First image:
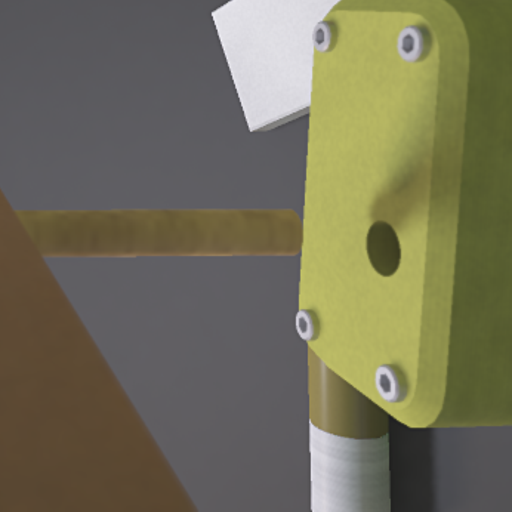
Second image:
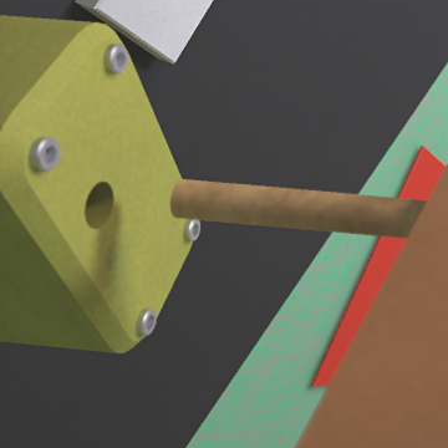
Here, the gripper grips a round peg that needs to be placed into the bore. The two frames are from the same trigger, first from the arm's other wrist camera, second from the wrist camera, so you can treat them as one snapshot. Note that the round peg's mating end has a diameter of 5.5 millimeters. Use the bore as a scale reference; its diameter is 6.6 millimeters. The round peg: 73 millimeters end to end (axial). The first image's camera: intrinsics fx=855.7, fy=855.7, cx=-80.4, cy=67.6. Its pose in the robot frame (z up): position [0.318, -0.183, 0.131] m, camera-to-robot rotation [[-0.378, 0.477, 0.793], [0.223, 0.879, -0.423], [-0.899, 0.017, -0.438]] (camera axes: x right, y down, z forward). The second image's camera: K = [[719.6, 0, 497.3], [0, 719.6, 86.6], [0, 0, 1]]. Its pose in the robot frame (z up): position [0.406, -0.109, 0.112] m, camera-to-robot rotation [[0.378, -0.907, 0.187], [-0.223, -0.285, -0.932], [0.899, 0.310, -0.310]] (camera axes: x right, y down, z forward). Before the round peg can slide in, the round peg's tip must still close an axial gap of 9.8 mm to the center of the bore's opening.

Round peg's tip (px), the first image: (291, 232)
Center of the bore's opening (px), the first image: (383, 248)
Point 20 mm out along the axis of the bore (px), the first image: (222, 249)
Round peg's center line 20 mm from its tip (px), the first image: (132, 232)
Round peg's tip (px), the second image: (180, 198)
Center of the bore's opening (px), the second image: (99, 205)
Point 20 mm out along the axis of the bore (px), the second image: (239, 217)
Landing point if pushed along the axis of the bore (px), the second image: (113, 192)
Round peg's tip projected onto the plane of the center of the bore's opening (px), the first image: (367, 231)
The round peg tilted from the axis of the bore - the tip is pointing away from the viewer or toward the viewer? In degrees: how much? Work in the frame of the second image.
0.0°
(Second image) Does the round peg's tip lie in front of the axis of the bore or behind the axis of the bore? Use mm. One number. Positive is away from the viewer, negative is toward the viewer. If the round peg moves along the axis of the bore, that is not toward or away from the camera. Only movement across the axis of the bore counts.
2.8
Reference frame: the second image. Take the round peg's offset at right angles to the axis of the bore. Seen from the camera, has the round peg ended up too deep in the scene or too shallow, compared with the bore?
Too deep
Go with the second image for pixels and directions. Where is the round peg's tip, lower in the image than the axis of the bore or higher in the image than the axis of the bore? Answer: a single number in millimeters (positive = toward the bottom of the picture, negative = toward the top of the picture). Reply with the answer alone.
-1.9
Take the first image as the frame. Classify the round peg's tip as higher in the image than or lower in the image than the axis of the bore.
Higher
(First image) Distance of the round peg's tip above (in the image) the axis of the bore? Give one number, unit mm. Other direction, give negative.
2.0
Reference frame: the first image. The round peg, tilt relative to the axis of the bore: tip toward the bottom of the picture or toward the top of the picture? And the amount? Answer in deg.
0.0°
